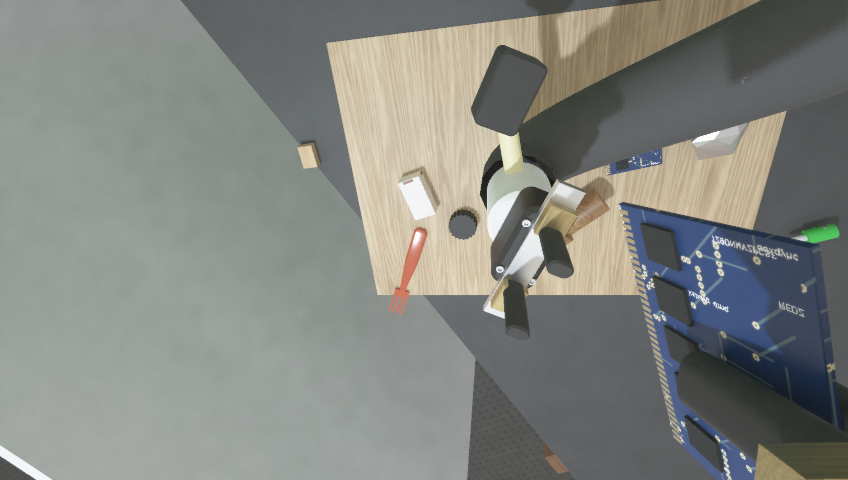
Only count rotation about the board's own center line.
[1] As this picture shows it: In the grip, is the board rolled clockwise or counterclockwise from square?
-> counterclockwise
